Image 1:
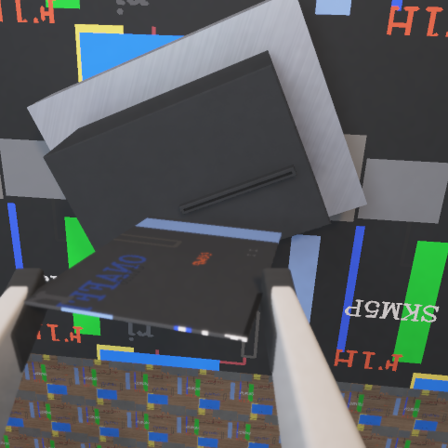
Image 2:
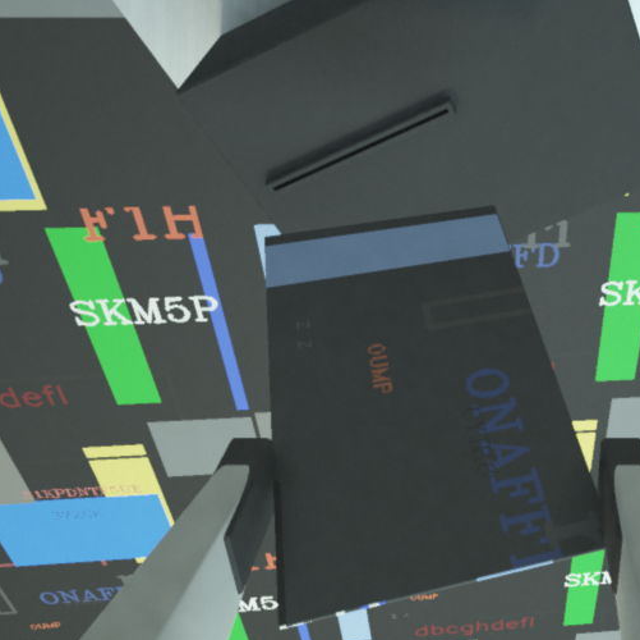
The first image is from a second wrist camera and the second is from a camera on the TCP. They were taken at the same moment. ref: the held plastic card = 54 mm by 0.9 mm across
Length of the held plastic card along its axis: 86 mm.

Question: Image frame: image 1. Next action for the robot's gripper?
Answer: Swing the held plastic card's rear end 10° to the right and 12° further from the camera, pivoting on its tip. Roll it 23° anticlockwise, as seen from its rear end. Move the held plastic card 8.3 mm to the right and 0.9 mm further from the camera. Then slide it straight in.
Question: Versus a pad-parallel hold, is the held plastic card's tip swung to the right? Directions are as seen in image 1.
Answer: yes
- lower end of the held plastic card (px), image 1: (213,224)
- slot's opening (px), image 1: (236,191)
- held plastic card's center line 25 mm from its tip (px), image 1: (197,242)
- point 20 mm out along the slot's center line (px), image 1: (235,210)
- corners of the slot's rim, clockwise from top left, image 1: (185,208), (289,172), (290,174), (186,210)
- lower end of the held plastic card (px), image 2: (383,221)
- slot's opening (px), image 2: (359,150)
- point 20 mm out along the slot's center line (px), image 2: (352,184)
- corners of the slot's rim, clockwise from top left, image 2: (275,186), (443,109), (445,113), (278,190)
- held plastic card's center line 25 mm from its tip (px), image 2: (398,299)
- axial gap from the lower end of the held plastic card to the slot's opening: 36.2 mm
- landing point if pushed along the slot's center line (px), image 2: (389,154)
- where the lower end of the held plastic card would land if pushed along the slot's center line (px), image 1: (219,188)
